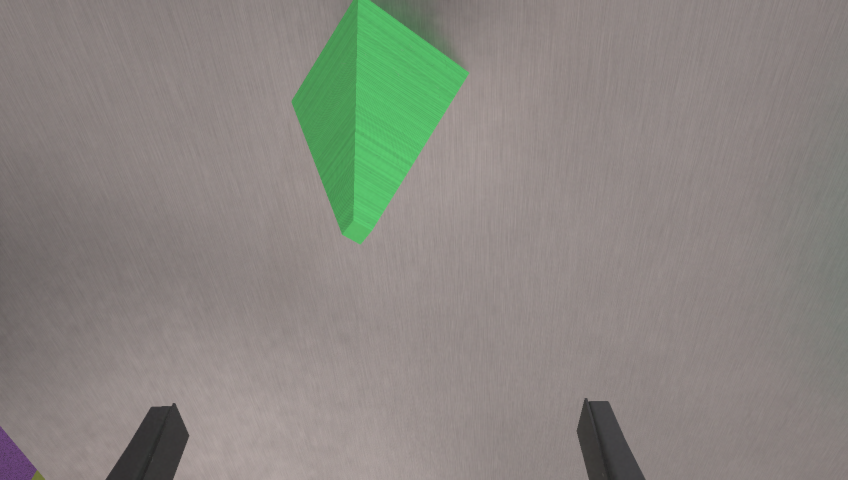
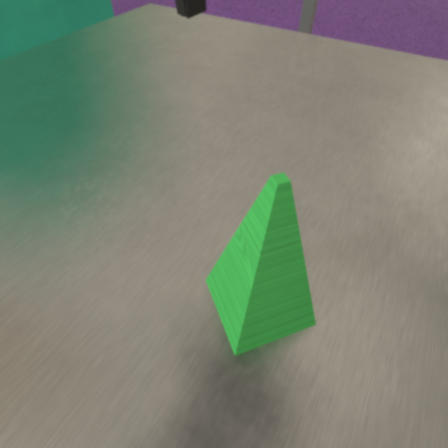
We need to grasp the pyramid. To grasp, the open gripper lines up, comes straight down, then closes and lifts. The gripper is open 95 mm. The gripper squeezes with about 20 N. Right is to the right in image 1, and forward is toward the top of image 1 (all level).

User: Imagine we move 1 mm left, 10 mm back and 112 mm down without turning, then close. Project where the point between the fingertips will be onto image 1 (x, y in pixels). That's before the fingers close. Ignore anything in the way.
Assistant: [395, 198]

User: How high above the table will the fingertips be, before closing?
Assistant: 40 mm

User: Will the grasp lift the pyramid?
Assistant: No
